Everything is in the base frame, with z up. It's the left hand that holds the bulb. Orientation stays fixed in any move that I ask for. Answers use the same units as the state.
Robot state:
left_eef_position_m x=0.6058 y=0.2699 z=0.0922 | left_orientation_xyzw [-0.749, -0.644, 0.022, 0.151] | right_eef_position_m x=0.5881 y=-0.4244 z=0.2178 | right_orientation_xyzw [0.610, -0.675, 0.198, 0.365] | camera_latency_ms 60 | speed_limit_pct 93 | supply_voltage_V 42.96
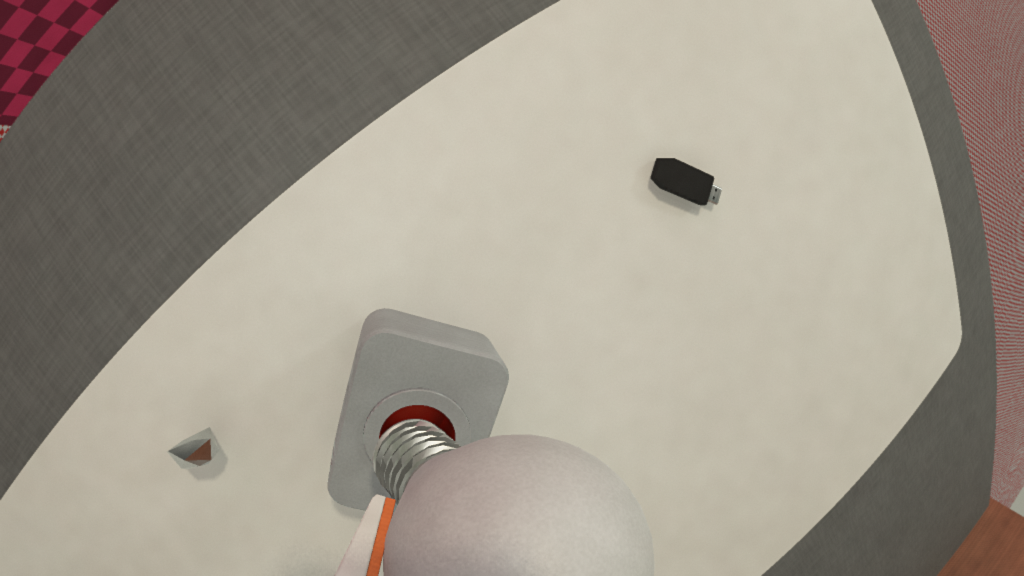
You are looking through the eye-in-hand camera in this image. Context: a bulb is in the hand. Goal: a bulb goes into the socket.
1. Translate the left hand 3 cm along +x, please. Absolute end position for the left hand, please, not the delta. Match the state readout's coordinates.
x=0.6358 y=0.2699 z=0.0922

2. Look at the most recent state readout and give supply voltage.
42.96 V
